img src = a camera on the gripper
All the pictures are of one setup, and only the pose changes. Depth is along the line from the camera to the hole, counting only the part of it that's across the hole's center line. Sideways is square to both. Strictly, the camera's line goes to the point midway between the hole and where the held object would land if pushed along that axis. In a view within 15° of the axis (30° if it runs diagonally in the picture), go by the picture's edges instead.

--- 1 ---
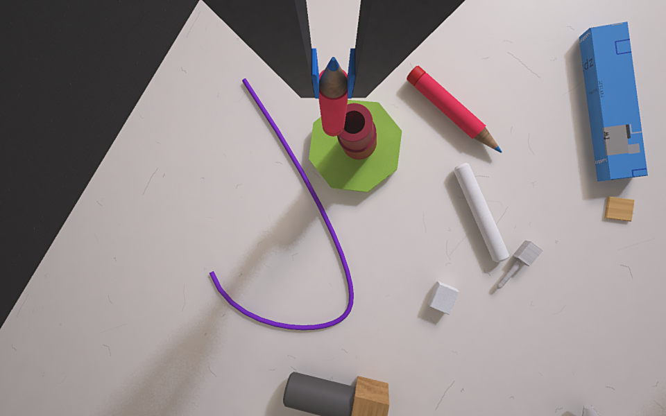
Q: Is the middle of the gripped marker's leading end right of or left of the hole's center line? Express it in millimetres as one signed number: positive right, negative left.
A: -12.9
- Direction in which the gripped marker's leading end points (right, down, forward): [0.00, 0.00, 1.00]

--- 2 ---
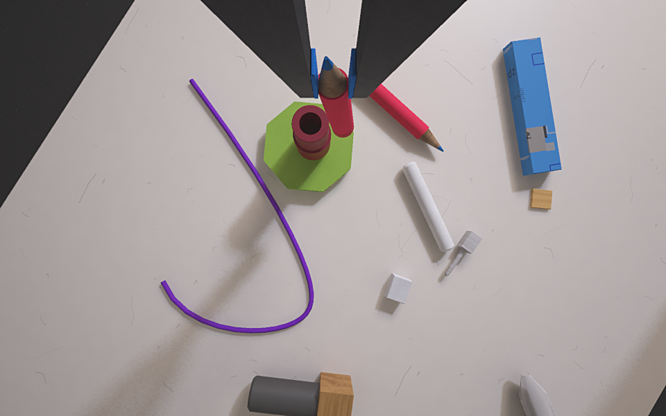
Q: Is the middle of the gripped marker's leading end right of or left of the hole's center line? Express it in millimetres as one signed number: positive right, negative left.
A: 21.5
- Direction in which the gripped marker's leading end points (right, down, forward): [0.09, 0.01, 1.00]

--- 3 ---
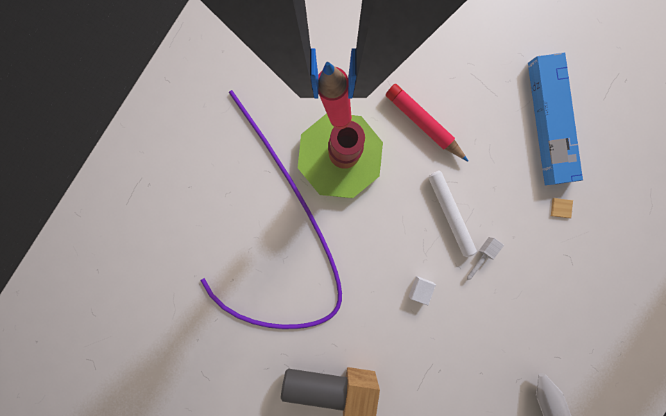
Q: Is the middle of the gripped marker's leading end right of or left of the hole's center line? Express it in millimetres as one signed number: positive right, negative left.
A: -5.6
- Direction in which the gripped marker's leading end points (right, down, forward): [0.07, -0.07, 1.00]

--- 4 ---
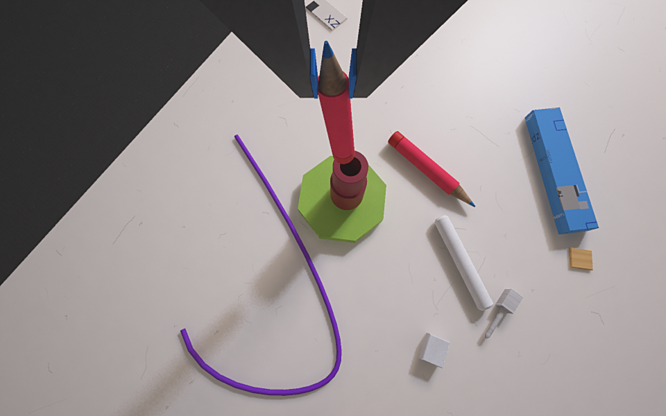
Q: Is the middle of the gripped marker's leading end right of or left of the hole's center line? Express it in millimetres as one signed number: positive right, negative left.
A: -5.4
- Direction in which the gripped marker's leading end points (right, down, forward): [0.10, 0.26, 0.96]

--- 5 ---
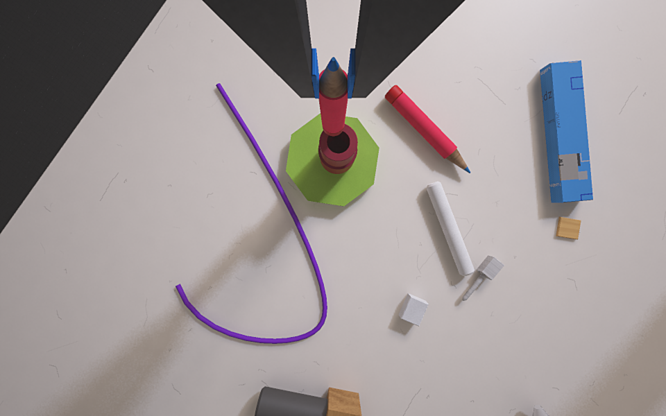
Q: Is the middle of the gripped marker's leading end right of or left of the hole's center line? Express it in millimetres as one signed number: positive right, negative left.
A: -3.4
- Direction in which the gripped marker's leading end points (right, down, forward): [0.00, 0.00, 1.00]
